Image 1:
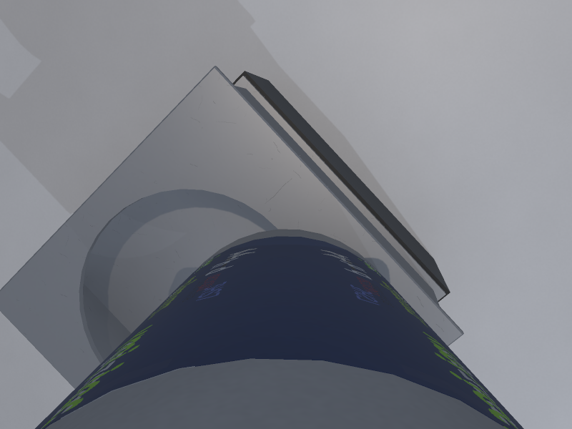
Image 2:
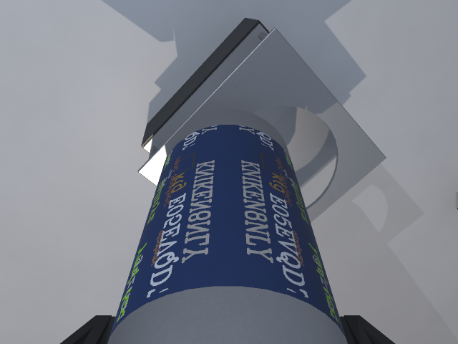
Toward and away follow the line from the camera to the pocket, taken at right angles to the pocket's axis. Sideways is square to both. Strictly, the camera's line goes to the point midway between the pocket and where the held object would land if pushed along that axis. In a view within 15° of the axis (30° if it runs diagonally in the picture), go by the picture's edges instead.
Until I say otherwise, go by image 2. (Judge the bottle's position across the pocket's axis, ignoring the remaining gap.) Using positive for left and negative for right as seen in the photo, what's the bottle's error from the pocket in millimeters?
+22.0 mm
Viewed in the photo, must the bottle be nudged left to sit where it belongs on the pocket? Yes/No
No
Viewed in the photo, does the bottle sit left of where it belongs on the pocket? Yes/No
Yes
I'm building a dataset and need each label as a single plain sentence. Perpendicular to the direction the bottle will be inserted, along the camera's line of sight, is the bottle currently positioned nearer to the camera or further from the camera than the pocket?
It is positioned nearer to the camera.
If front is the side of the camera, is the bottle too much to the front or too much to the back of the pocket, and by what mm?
Too much to the front, 16.0 mm.
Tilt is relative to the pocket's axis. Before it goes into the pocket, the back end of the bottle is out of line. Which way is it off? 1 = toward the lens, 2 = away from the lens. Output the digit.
2
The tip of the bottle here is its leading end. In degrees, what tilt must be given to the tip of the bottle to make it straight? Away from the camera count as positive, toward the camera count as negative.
+2°
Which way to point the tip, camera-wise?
Away from the camera.
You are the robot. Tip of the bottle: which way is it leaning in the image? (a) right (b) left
a
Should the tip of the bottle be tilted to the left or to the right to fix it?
The tip should be tilted to the left.
